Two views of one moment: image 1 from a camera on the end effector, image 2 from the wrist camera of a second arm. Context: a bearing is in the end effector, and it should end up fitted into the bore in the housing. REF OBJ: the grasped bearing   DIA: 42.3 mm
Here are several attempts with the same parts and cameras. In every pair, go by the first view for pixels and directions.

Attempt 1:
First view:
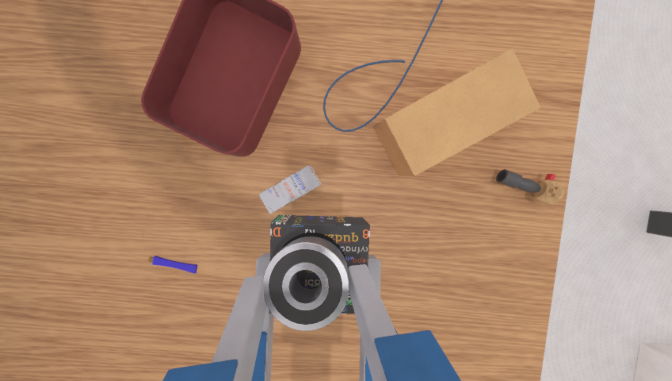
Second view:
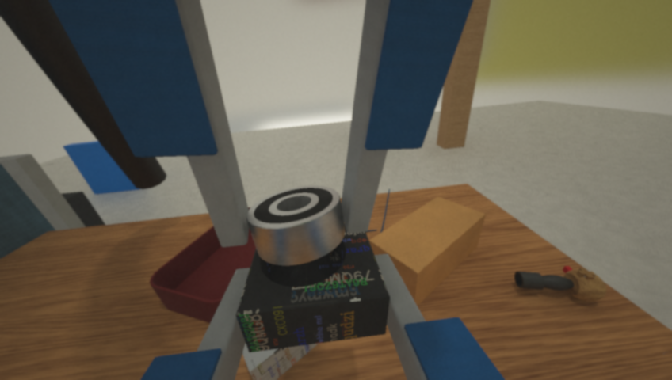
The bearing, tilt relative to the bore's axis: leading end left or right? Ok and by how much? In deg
right, 7 degrees
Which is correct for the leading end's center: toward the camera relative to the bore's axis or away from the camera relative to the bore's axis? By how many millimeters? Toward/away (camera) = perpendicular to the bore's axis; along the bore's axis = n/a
0.0 mm
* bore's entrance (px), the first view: x=311, y=266
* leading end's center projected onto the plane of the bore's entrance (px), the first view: x=311, y=266
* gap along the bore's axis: 10.4 mm

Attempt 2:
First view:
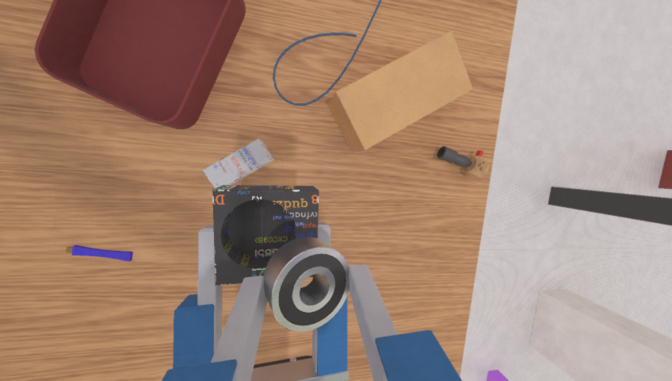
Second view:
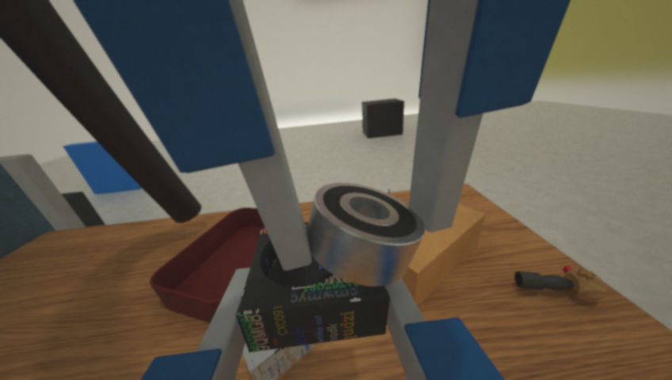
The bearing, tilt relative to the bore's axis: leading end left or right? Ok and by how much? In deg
left, 16 degrees
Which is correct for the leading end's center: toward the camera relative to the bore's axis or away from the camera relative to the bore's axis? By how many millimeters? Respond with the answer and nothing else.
away, 18.4 mm
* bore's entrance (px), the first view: x=260, y=234
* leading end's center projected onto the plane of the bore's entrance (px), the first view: x=299, y=260
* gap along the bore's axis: 17.5 mm

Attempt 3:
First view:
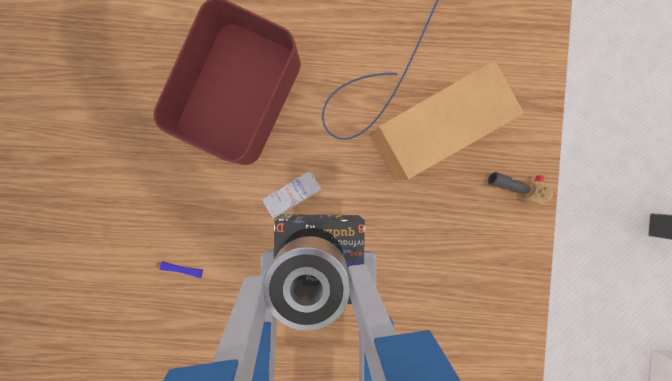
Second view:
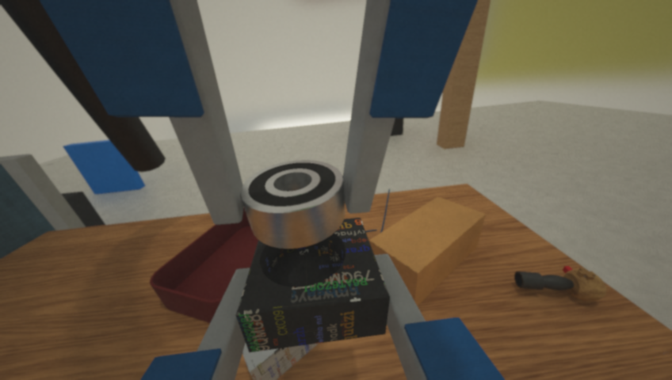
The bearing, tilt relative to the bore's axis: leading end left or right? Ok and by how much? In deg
right, 2 degrees
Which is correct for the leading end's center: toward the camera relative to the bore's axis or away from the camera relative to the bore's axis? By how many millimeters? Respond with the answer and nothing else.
0.0 mm
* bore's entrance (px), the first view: x=312, y=259
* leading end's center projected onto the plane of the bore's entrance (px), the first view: x=312, y=259
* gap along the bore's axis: 22.7 mm

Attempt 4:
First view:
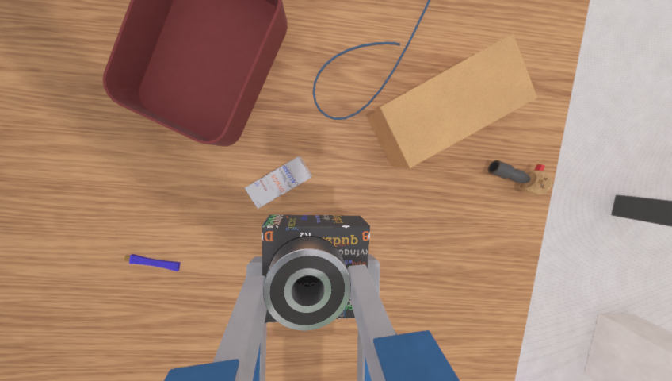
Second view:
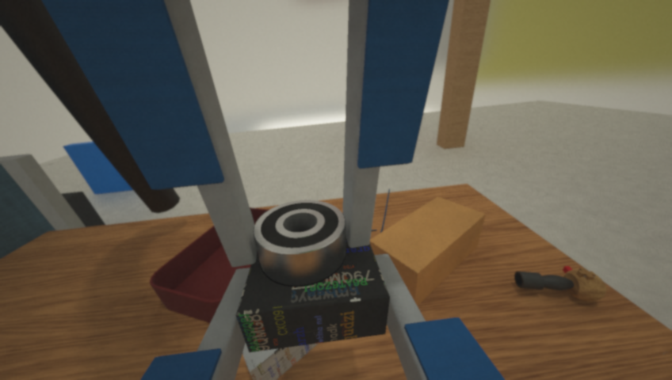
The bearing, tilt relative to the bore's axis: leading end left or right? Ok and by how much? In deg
0 degrees
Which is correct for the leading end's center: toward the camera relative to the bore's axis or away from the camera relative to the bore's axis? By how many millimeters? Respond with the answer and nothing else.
away, 0.1 mm
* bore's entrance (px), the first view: x=307, y=272
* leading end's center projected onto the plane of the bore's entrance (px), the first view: x=308, y=272
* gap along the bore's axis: 0.8 mm

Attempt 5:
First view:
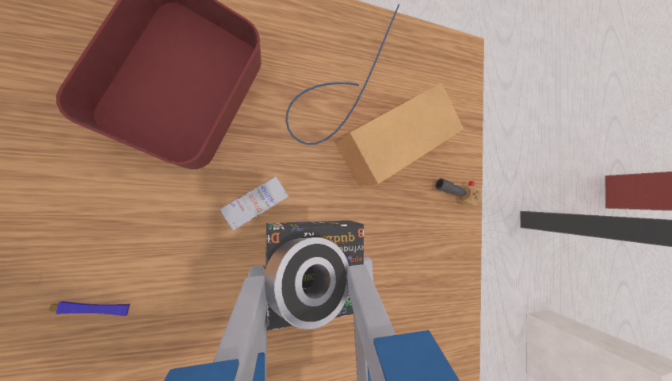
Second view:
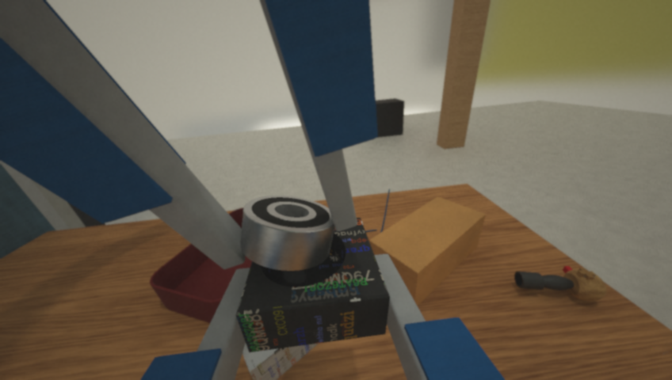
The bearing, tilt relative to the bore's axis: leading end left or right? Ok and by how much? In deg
left, 14 degrees
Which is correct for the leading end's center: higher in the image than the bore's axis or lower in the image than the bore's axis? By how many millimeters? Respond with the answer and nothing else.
lower, 0.3 mm
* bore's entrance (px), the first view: x=311, y=271
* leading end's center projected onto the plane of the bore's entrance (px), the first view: x=299, y=273
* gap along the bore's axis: 6.5 mm

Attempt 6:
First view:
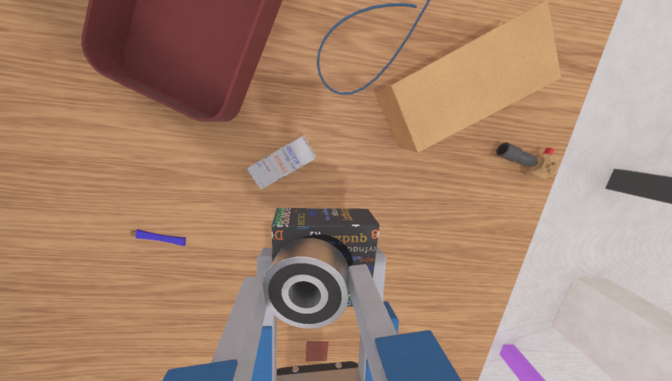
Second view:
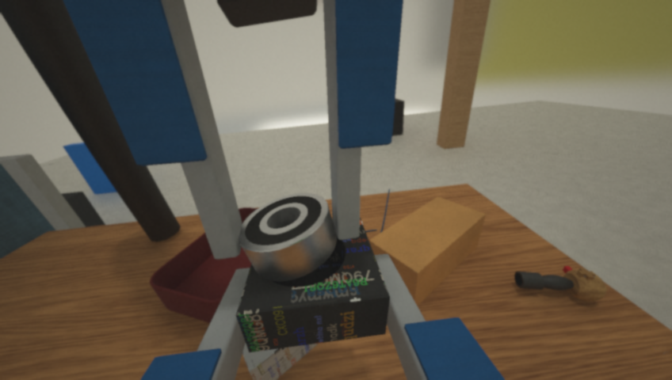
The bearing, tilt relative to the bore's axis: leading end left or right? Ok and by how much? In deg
right, 12 degrees
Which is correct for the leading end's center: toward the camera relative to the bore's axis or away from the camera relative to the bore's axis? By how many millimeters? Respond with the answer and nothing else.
toward, 0.8 mm
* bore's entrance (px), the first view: x=317, y=267
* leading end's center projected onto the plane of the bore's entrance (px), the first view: x=310, y=267
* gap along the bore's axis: 4.4 mm
